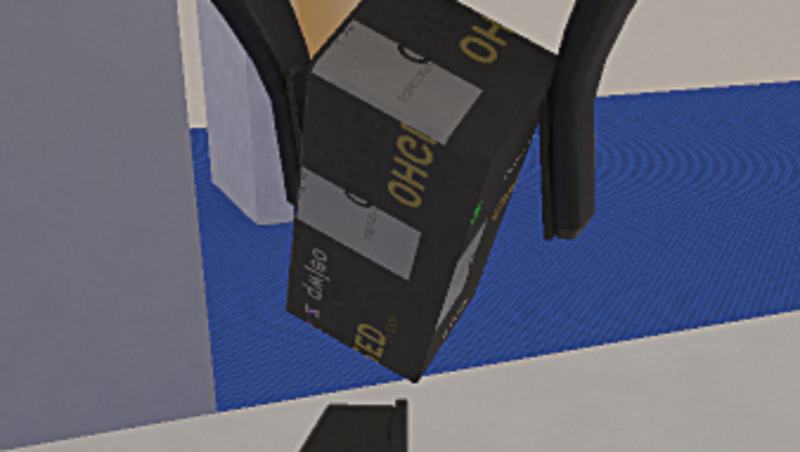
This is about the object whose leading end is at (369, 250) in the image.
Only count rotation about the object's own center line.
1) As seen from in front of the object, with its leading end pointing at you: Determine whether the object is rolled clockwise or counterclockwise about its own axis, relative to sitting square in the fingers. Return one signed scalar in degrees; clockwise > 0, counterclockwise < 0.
+27
